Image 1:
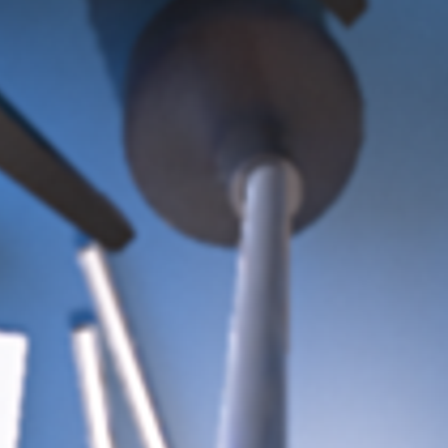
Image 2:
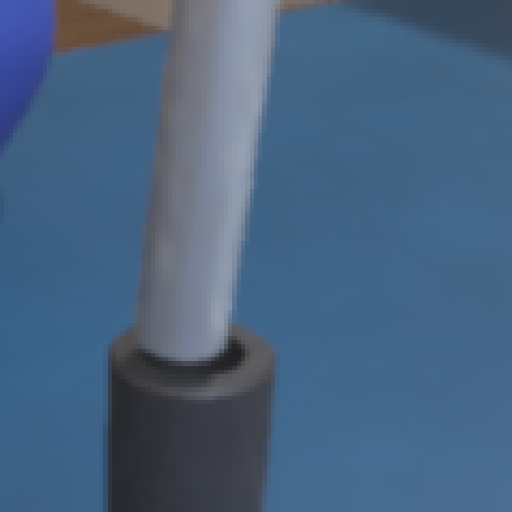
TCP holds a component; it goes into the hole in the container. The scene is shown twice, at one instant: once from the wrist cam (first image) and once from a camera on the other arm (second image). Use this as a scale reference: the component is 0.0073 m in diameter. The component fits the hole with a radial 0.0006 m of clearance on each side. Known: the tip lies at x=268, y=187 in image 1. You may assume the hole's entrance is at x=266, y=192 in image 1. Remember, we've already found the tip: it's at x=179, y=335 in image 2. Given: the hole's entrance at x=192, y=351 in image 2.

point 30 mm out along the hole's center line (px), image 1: x=283, y=237
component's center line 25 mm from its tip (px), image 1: x=266, y=223
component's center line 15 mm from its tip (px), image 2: x=203, y=160
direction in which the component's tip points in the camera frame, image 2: [-0.11, 0.83, 0.55]
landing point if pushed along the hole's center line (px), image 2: x=178, y=356
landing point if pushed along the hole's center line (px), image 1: x=267, y=184
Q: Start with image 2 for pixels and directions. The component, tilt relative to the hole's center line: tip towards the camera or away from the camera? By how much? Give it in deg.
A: 4.0° away
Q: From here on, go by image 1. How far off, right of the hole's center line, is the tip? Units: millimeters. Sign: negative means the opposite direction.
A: 0.1
